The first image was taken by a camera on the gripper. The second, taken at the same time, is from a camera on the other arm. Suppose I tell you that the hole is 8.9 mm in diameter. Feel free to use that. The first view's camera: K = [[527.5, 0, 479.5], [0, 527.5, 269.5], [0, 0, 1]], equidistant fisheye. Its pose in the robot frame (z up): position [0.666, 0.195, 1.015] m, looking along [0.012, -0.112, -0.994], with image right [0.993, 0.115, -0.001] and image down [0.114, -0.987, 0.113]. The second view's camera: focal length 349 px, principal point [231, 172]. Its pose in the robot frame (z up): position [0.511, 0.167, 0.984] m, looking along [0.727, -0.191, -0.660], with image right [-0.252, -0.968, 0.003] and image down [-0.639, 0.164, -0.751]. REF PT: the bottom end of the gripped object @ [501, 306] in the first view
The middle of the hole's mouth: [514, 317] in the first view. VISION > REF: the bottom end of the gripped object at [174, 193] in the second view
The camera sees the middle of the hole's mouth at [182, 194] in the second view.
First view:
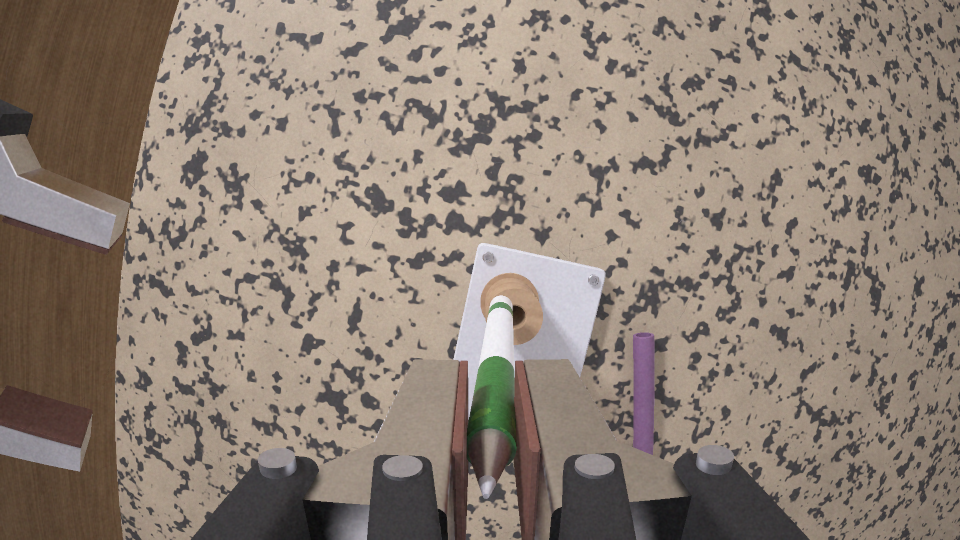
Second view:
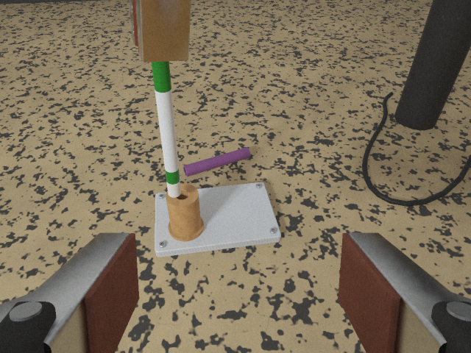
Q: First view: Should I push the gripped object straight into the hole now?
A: No. Tilt the gripped object's tail end 3.1° to the right, pivoting on its leading end. Shift the gripped object 5 mm to the right and 6 mm toward the bottom of the picture. Then slide it straight in.
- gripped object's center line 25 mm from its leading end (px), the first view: [500, 321]
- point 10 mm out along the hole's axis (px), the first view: [516, 322]
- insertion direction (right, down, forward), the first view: [0.00, -0.11, 0.99]
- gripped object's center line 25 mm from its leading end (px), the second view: [171, 165]
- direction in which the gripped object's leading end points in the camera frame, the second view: [-0.04, 0.72, 0.69]
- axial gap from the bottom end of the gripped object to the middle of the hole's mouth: 8 mm
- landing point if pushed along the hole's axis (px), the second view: [175, 202]
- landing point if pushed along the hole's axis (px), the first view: [500, 302]
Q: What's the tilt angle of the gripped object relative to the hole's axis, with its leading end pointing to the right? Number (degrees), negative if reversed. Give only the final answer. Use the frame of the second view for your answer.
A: -1.4
